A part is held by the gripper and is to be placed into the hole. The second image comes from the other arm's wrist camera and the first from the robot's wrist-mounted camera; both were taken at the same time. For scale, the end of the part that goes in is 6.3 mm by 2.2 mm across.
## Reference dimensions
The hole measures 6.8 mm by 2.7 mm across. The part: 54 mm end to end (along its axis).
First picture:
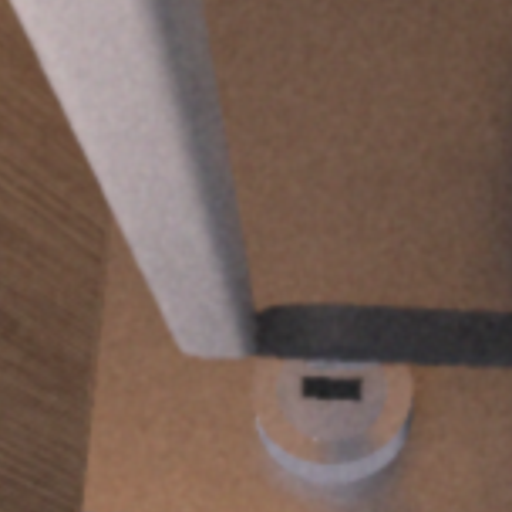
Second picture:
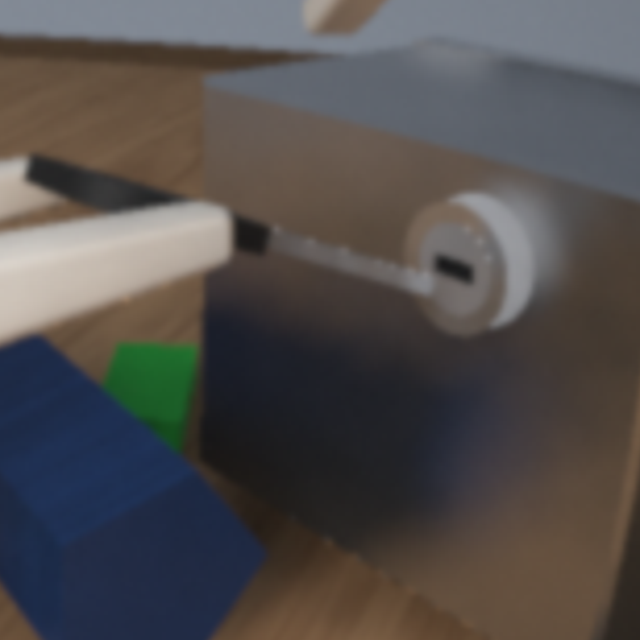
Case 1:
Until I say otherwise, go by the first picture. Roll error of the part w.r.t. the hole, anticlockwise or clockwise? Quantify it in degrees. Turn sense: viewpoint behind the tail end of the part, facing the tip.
Anticlockwise, 3 degrees

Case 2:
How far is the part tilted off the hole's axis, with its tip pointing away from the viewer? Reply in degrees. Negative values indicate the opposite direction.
24

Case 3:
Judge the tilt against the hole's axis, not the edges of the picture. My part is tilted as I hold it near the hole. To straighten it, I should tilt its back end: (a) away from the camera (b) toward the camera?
a

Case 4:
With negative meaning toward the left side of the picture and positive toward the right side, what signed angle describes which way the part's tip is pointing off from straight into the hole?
-9°

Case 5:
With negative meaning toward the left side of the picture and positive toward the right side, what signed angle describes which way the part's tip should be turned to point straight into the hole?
+9°

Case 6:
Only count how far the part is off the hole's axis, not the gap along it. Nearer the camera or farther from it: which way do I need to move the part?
Nearer the camera.

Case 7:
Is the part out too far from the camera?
Yes
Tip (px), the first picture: [324, 358]
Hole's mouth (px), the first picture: [331, 388]
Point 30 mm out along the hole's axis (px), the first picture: [317, 253]
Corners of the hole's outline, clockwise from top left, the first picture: [302, 376], [363, 378], [361, 401], [300, 398]
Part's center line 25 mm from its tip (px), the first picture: [366, 347]
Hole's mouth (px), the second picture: [454, 268]
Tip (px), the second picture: [428, 285]
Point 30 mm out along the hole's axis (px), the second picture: [287, 322]
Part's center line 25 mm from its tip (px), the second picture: [271, 238]
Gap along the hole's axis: 5.7 mm
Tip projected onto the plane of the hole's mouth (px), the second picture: [457, 276]
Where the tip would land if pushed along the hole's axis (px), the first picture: [327, 381]
